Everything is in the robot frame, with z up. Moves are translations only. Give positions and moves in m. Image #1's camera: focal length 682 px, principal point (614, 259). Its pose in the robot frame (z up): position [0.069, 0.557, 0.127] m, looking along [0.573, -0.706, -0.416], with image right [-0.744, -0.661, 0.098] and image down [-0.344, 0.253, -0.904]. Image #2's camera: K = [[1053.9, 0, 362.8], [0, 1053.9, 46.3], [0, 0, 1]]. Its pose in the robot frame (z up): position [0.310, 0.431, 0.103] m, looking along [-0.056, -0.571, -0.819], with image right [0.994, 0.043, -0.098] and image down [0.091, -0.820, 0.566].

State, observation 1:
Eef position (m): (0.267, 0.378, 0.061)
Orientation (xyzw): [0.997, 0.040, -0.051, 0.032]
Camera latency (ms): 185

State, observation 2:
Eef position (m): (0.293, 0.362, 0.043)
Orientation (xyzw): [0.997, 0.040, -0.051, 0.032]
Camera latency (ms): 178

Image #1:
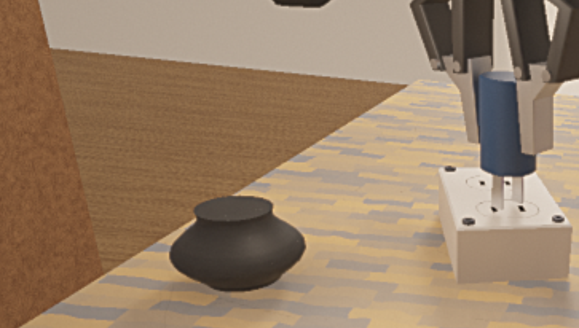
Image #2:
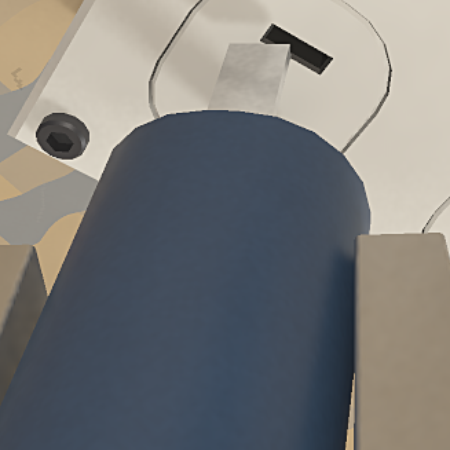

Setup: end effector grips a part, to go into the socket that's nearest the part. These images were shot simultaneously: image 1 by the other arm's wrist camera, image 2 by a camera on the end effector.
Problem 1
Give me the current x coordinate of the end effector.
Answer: 0.293 m
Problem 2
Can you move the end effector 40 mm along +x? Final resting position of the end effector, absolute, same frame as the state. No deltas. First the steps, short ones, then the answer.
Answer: Now at (0.293, 0.362, 0.043)
Move by (0.040, 0.000, 0.000)
x: 0.293 + 0.040 = 0.333
y: 0.362 + 0.000 = 0.362
z: 0.043 + 0.000 = 0.043
Answer: (0.333, 0.362, 0.043)
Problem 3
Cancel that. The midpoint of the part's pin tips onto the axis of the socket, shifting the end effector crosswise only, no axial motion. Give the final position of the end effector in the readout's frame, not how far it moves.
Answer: (0.293, 0.362, 0.043)
